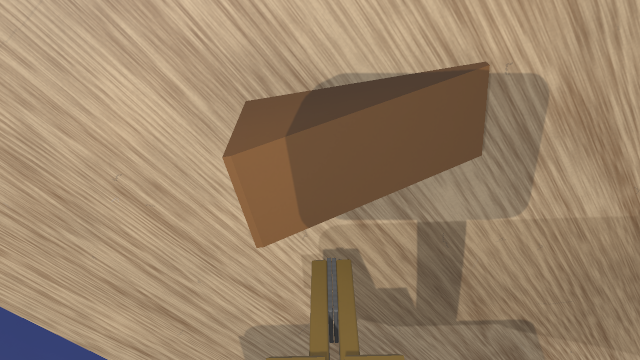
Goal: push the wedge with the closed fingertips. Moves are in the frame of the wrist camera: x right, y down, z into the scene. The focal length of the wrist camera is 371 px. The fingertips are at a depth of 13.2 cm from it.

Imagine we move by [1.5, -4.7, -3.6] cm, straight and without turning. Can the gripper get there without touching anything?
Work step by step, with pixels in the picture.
Path of the gripper's tip: [331, 273] to [394, 128]
Height above the table: 1.5 cm to 1.7 cm
After 2.7 cm, a finger hits the wedge at [335, 216].
Answer: No.

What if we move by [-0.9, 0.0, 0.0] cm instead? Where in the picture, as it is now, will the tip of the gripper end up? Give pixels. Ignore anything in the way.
[307, 273]

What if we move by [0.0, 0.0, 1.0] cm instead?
[332, 266]

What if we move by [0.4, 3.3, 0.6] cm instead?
[342, 359]
